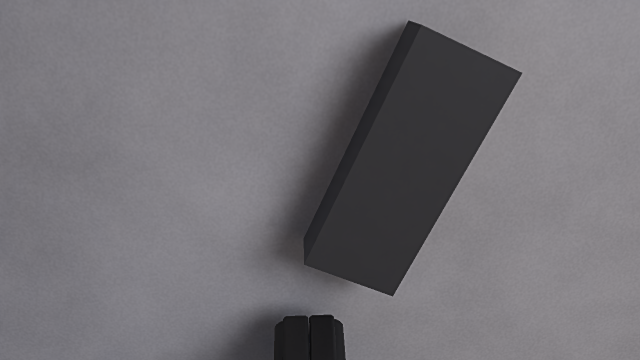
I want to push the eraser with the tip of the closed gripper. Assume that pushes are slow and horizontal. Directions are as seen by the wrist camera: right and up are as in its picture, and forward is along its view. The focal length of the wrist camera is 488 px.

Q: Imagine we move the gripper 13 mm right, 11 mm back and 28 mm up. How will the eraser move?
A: It slides along with almost no turn.
